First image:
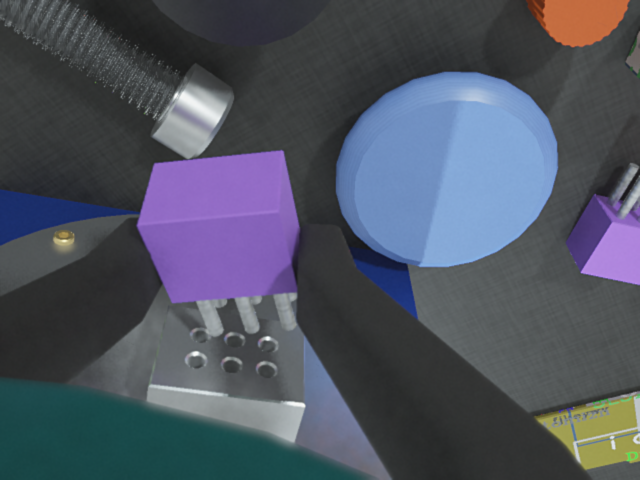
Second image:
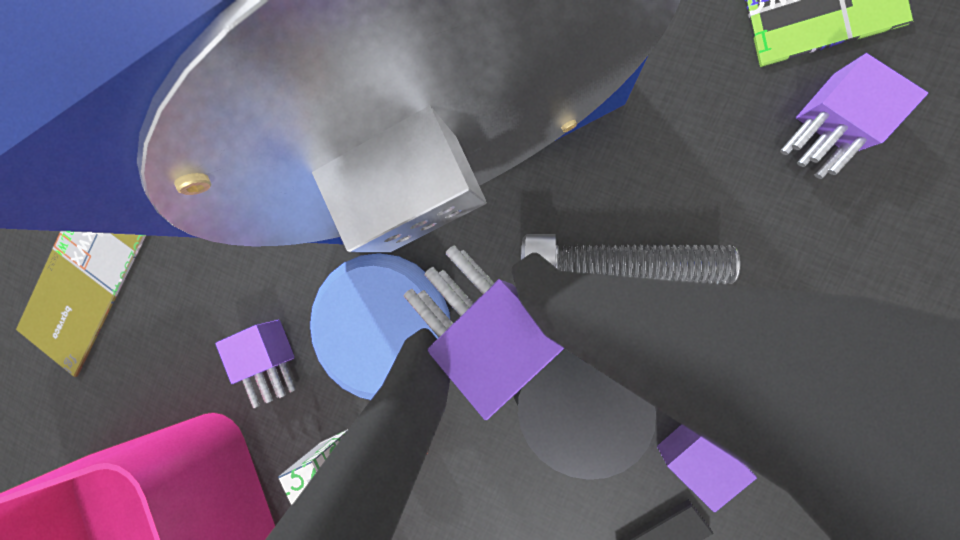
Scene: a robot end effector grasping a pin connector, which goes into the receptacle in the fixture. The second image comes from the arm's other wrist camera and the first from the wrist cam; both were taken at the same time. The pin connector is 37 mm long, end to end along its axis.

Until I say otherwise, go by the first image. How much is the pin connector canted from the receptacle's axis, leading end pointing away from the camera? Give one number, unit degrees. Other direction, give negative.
10.6
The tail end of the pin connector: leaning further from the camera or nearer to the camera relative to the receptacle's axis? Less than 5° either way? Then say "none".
Nearer
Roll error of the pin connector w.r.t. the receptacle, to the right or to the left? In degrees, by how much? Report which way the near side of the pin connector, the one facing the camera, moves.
0.7° left
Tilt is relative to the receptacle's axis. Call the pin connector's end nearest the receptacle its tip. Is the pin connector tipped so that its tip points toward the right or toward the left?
Its tip points toward the right.
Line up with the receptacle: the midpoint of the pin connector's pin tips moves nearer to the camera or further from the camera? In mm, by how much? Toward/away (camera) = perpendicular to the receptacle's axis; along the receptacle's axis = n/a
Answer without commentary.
0.3 mm nearer
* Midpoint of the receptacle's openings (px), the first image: (233, 352)
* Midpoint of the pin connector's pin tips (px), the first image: (253, 313)
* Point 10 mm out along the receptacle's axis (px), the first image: (239, 321)
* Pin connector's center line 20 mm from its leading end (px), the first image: (233, 250)
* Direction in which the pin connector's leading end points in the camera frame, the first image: [0.12, 0.69, 0.72]
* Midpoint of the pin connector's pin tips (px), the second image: (434, 272)
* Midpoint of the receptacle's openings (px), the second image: (423, 225)
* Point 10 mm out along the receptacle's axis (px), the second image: (439, 259)
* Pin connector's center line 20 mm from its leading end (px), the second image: (483, 327)
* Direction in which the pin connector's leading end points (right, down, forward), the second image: [-0.66, -0.71, 0.25]
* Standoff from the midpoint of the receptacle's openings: 12.9 mm
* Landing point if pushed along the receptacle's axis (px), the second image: (415, 230)
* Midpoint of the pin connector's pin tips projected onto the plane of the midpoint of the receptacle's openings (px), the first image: (245, 353)
